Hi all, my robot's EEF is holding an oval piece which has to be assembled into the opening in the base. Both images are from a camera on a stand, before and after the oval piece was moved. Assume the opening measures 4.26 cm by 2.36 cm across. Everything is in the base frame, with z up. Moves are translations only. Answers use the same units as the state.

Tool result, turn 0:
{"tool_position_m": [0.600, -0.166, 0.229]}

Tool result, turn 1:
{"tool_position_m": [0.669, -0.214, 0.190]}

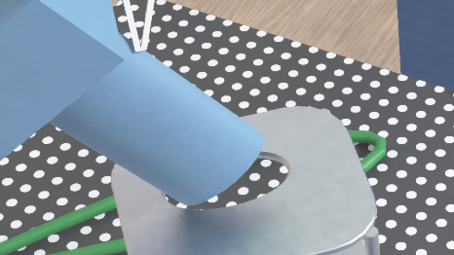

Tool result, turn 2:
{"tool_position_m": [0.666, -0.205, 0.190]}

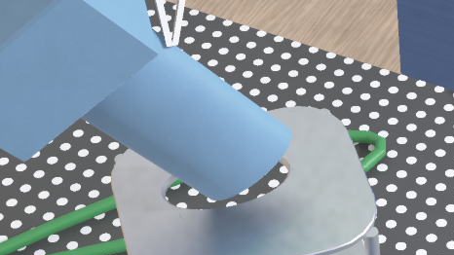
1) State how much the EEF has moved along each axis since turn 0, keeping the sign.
[0.066, -0.039, -0.039]
